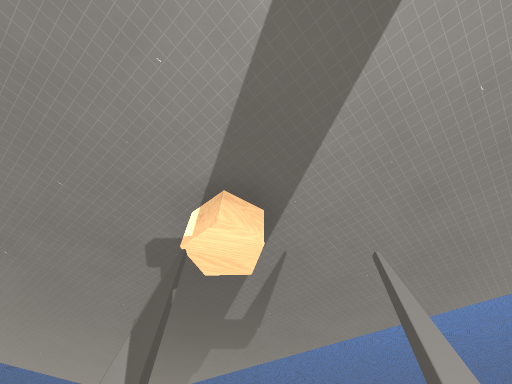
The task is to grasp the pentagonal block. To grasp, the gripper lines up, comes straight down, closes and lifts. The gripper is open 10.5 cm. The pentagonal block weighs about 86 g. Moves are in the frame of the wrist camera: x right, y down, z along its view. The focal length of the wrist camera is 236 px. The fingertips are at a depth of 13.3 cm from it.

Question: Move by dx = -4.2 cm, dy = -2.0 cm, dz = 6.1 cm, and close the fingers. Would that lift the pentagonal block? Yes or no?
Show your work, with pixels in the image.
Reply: Open fingertips: (157, 208) and (284, 209)
Their height above the table: 2.8 cm
Way in: clear.
The fingers overlap it by 1.5 cm from their tips.
They only catch its edge, so the first finger pushes it aside.
Answer: No
